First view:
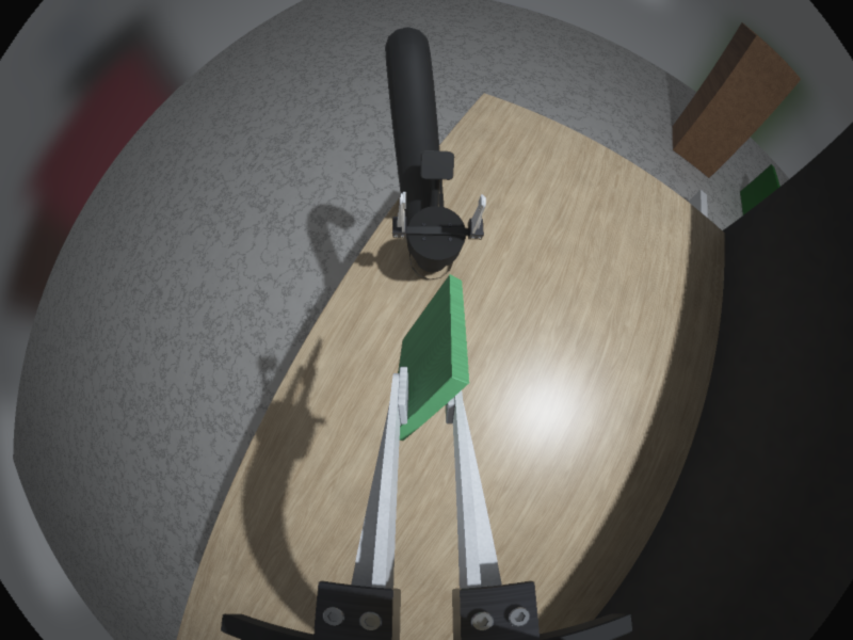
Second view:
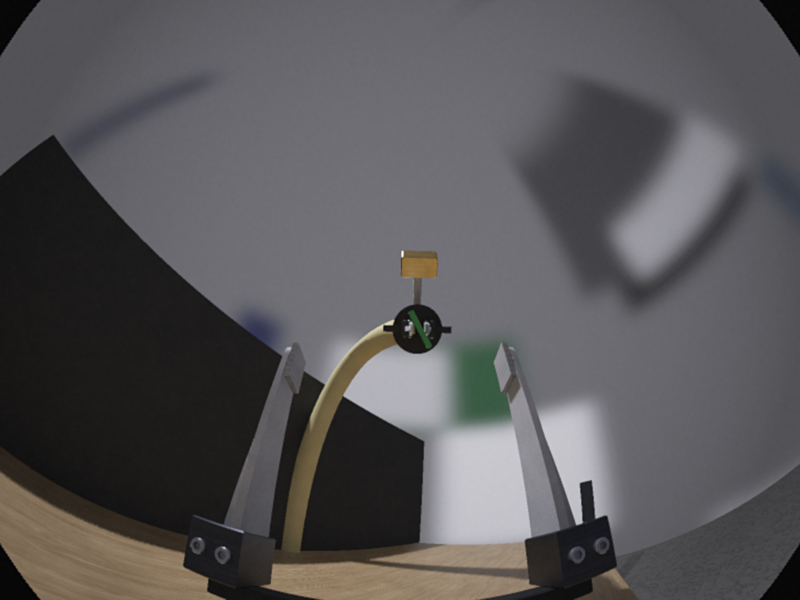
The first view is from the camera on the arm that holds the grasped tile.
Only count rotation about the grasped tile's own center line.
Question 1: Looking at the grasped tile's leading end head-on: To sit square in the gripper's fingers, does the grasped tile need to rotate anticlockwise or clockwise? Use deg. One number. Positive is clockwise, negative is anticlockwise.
29.0
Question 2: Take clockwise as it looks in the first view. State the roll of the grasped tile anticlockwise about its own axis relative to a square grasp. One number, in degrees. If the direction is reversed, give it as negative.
-29.0
